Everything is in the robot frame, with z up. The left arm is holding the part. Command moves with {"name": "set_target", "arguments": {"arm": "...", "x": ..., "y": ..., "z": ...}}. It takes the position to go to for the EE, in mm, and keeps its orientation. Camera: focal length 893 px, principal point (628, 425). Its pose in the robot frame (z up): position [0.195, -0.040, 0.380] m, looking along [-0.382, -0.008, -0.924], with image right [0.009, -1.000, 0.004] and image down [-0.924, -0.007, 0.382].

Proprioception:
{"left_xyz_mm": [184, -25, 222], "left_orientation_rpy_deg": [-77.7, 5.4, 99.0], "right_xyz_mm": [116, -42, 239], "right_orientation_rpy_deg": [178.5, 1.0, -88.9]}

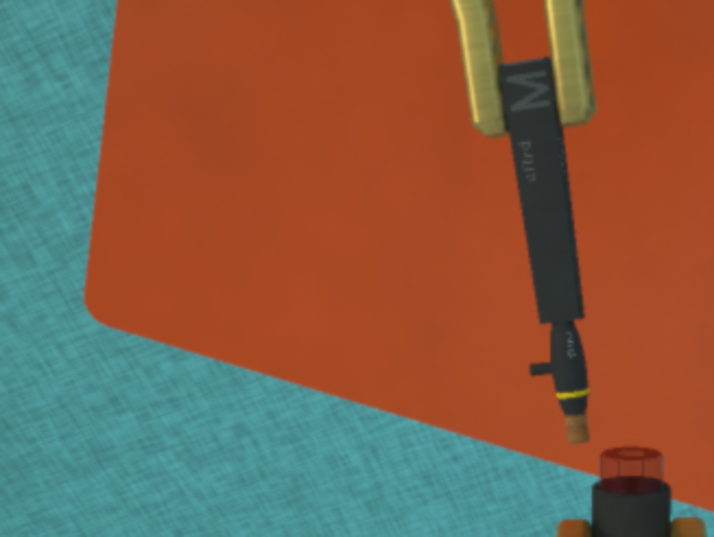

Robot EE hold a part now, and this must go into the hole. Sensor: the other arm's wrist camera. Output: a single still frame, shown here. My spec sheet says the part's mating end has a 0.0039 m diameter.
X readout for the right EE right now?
116 mm
